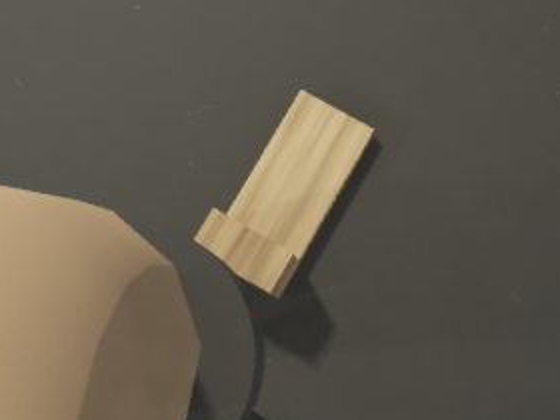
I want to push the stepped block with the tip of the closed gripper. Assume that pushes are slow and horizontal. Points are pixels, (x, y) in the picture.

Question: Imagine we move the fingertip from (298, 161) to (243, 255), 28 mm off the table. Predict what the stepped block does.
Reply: It slides along with almost no turn.

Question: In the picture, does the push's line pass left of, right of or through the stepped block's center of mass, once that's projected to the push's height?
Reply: Through it

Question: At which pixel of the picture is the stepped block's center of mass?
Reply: (272, 217)
